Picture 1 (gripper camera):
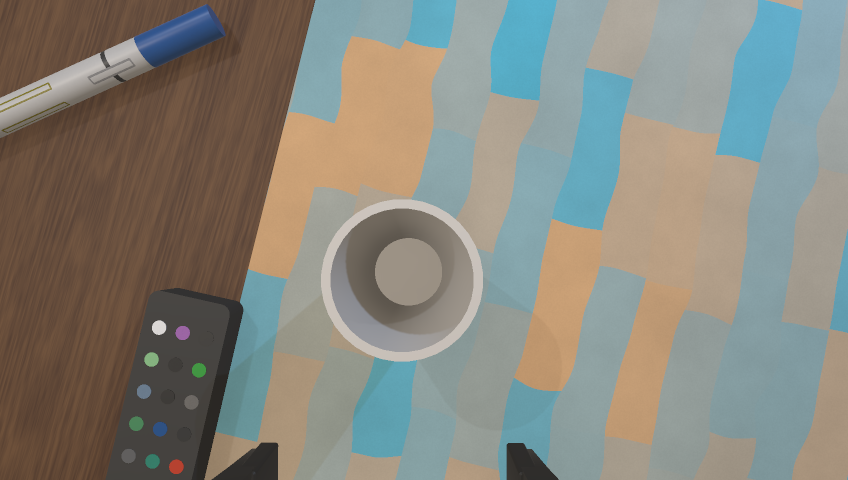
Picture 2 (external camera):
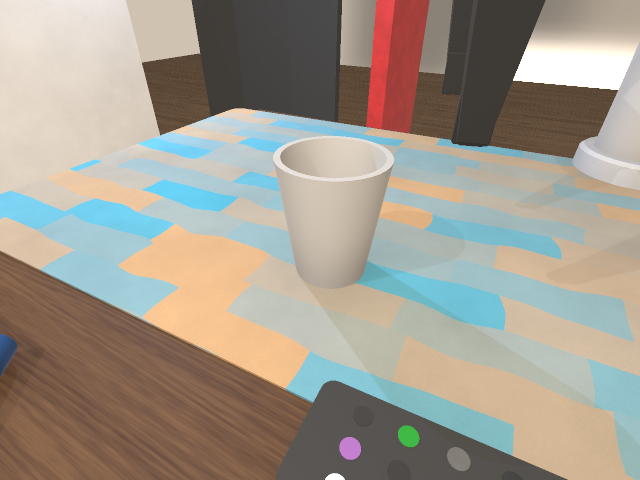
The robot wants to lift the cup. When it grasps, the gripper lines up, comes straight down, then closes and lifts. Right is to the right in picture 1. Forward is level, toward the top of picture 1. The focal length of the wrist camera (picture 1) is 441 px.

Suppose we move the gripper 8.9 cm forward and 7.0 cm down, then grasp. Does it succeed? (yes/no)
no

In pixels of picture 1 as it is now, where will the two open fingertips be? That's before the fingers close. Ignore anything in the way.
[329, 201] and [478, 202]

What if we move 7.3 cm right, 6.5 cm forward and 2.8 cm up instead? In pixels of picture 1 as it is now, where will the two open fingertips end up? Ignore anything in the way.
[534, 252] and [816, 253]

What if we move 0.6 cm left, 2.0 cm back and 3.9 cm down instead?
[296, 465] and [474, 466]

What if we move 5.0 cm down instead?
[317, 405] and [484, 406]

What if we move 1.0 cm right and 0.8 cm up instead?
[303, 474] and [545, 475]
